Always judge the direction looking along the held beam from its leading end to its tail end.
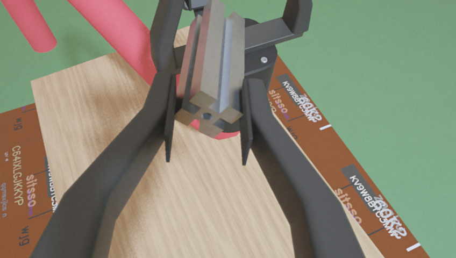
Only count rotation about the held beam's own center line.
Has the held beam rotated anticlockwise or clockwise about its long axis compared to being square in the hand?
Anticlockwise
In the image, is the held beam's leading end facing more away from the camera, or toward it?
Away
